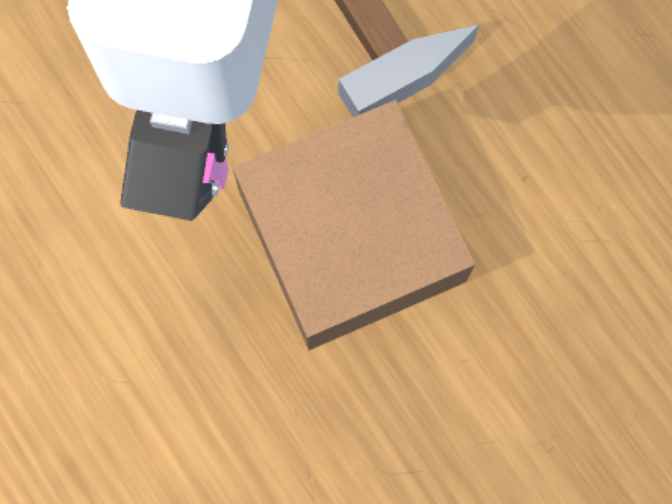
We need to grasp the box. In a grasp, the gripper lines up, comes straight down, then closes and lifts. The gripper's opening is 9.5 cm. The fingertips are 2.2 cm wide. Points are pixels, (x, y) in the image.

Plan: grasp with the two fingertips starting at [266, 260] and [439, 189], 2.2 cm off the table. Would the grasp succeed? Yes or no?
Yes
